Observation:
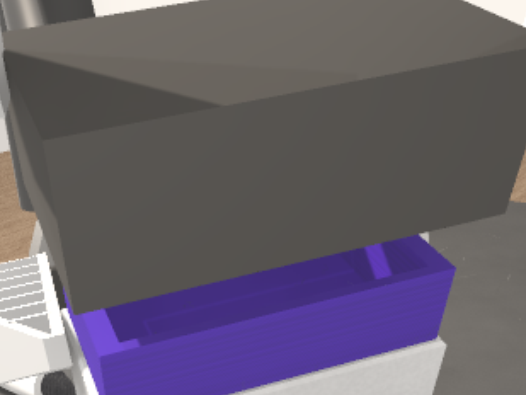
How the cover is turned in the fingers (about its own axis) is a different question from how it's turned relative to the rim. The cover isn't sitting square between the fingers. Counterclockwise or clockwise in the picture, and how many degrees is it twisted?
Counterclockwise, 18°
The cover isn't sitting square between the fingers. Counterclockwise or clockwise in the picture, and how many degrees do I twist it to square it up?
Clockwise, 18°
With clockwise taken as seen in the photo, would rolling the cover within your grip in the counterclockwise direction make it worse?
Yes
